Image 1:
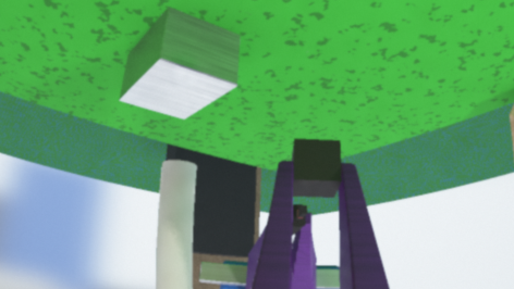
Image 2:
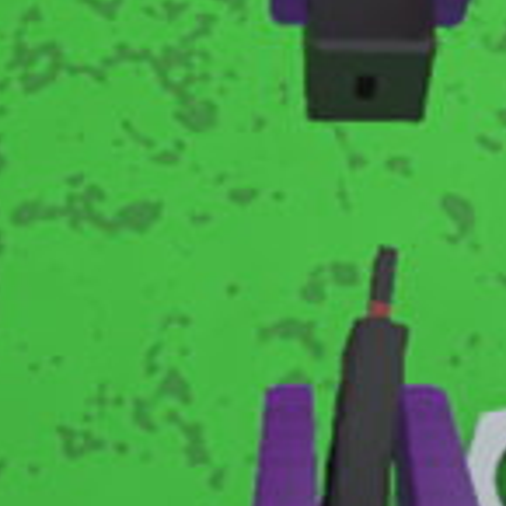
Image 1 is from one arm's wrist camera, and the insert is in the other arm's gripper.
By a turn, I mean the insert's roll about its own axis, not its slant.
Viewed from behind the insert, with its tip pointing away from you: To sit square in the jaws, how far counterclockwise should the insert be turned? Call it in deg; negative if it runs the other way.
5.4
